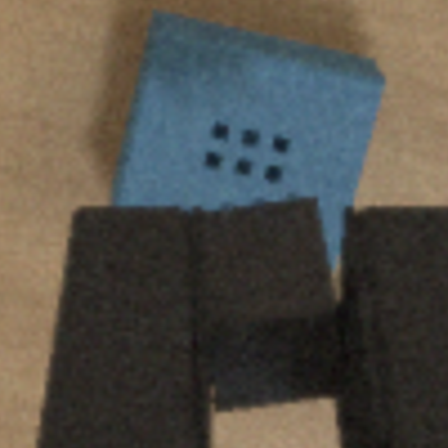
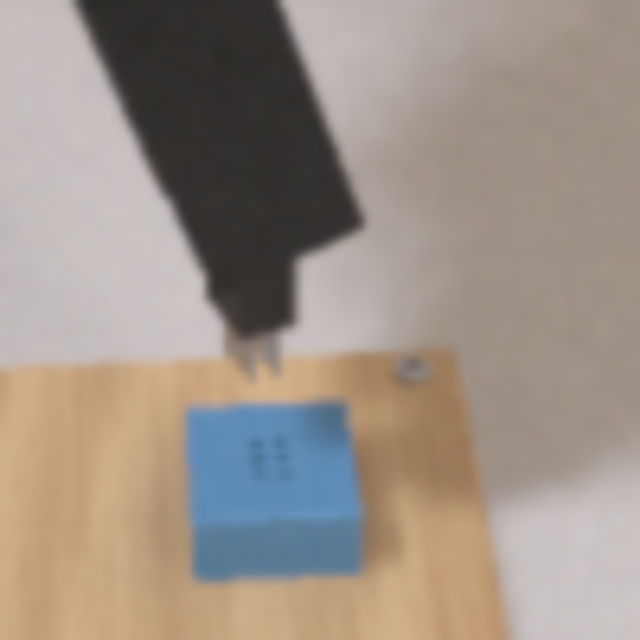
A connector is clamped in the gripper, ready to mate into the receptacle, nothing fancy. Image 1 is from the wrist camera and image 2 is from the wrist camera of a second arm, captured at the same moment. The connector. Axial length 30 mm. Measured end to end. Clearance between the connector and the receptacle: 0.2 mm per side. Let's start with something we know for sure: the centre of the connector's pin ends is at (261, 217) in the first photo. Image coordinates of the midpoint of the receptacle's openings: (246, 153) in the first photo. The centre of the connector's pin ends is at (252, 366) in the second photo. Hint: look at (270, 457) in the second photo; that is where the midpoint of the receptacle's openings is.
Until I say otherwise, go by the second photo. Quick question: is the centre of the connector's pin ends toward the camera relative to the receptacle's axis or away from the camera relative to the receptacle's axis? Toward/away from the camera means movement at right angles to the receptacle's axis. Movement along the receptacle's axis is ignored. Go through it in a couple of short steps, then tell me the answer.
The second photo: tip at (252, 366), receptacle at (270, 457)
The first photo: tip at (261, 217), receptacle at (246, 153)
Let g be the gap along the axis, d the offset away from the second photo's camera, and s the offset to the right in the second photo
s ≈ -1.5 mm
In the second photo it looks 8.9 mm out along the axis: 0.8 g + 0.6 d = 8.9
In the first photo it looks 0.0 mm across the axis (right is positive): -0.88 d + 0.47 s = 0.0
Solving: g = 11.7 mm, d = -0.8 mm
Answer: Toward
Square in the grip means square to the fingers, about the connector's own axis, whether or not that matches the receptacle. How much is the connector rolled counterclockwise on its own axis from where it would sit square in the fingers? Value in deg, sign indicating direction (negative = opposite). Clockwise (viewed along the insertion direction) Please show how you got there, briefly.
Across its tip, its midline runs from (237, 370) to (268, 362)
Square in the fingers, that would run from (236, 368) to (269, 363)
So it's rolled about 9° counterclockwise
Answer: 9
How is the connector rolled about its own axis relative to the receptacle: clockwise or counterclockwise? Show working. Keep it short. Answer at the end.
Across its tip, its midline runs from (237, 370) to (268, 362)
Matched to the receptacle, that would run from (236, 366) to (269, 365)
So it's rolled about 22° counterclockwise
Answer: Counterclockwise
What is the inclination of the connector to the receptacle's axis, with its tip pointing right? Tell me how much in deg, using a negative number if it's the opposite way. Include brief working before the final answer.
Tip at (252, 366)
10 mm back along its center line: (250, 277)
If it were straight, that would be at (250, 279)
The difference has a component of 0.3 px left
At about 10.49 px/mm, that's 0.3 / 10.49 = 0.0 mm
Its tail end leans asin(0.0 / 10) = 0° that way
Answer: 0
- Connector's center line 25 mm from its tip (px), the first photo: (273, 334)
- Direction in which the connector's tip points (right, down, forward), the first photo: [0.03, -0.22, 0.97]
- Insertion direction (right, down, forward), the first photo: [-0.01, -0.23, 0.97]
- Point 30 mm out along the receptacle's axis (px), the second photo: (264, 199)
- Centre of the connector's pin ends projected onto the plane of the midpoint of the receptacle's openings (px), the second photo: (255, 462)
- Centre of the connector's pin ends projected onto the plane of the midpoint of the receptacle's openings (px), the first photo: (251, 172)
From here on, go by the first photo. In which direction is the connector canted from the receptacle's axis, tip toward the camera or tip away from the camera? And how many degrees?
Away, 1°
